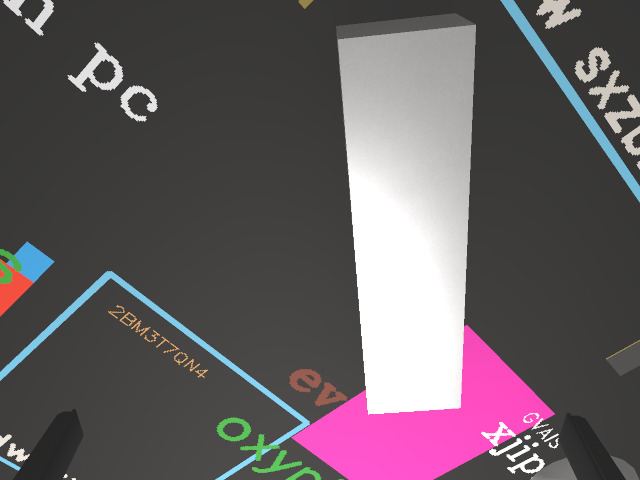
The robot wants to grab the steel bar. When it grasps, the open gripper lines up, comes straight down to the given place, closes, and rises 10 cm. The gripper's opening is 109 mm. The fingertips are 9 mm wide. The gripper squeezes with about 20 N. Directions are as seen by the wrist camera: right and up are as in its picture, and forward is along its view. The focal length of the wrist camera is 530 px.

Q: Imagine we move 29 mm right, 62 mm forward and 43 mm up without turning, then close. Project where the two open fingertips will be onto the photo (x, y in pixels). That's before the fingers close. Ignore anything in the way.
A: (245, 234) and (563, 237)

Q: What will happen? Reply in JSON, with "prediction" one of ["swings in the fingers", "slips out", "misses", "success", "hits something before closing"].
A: {"prediction": "success"}

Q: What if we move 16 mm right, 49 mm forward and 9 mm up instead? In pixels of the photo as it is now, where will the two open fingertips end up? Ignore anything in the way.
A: (199, 342) and (541, 344)

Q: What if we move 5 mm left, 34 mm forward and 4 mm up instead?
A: (115, 367) and (490, 370)

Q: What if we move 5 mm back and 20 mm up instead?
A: (68, 339) and (573, 342)
